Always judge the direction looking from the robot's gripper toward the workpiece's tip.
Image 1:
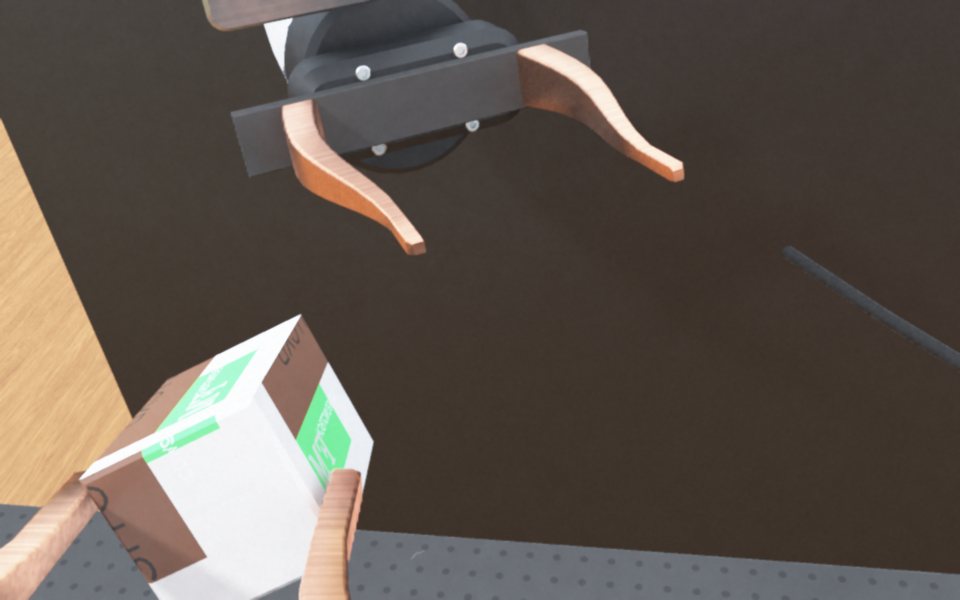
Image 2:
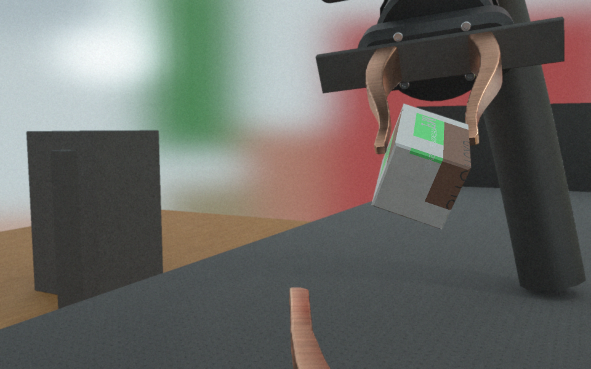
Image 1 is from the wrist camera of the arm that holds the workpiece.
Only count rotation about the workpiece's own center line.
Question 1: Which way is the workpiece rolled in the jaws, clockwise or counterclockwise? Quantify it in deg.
27 degrees counterclockwise
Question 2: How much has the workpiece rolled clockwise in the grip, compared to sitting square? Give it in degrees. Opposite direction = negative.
-27
